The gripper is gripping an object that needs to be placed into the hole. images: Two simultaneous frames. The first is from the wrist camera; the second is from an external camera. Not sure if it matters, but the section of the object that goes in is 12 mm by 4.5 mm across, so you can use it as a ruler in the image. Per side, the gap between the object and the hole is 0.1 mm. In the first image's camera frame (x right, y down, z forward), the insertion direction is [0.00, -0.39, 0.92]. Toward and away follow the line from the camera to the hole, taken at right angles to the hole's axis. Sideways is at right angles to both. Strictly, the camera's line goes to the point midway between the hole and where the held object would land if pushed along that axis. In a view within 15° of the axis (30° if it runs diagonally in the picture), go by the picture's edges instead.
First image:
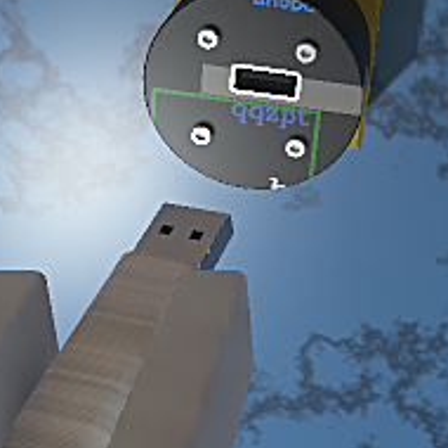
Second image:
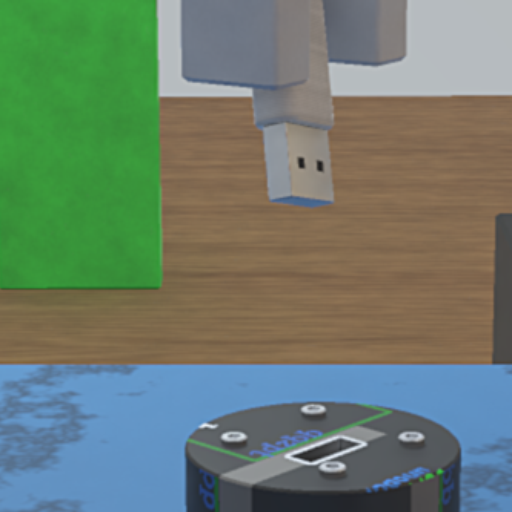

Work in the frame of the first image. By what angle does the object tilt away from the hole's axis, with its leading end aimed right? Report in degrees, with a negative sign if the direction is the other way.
7
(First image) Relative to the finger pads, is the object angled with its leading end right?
Yes
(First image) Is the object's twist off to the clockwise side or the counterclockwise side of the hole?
counterclockwise
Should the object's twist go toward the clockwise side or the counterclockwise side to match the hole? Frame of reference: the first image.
clockwise
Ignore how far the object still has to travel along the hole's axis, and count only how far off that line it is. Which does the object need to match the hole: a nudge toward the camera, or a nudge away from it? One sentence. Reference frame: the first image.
It needs a nudge toward the camera.
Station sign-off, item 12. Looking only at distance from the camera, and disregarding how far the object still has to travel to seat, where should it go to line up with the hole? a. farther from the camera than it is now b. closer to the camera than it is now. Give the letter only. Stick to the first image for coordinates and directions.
b
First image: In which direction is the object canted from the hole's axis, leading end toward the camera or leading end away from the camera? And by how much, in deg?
Toward, 21 degrees
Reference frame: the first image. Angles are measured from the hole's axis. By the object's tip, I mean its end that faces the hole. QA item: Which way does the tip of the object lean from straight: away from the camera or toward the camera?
The tip leans 21° toward the camera.
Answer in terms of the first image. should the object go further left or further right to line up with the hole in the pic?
further right
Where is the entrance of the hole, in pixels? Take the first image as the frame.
(265, 82)
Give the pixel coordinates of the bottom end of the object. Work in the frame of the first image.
(199, 216)
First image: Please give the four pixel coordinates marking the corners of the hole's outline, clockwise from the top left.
(235, 66), (297, 75), (295, 97), (233, 88)
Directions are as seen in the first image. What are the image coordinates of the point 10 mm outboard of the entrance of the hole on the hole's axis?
(257, 103)
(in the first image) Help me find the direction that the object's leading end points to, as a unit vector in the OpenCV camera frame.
[0.25, -0.62, 0.74]
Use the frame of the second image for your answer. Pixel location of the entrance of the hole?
(326, 450)
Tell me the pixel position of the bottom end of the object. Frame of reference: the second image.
(302, 202)
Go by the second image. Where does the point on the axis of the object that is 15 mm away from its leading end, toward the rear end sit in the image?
(293, 109)
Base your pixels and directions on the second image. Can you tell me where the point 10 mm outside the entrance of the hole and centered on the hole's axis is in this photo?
(326, 389)
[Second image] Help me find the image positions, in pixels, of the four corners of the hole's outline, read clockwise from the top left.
(288, 456), (340, 437), (362, 444), (311, 463)
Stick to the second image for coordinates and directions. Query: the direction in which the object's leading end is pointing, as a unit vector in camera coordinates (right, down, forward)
[0.09, 0.99, -0.14]
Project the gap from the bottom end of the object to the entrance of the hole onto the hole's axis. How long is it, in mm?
37.8 mm
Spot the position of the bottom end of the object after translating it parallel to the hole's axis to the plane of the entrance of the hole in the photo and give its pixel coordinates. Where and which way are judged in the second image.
(302, 431)
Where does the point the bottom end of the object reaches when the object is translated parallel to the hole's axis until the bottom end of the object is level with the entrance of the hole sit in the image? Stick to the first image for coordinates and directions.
(240, 119)
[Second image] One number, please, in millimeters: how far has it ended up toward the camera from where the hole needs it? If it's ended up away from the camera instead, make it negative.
-9.0 mm
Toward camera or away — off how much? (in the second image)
9.0 mm away from the camera.
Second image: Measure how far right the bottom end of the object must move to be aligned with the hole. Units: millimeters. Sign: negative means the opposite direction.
3.7
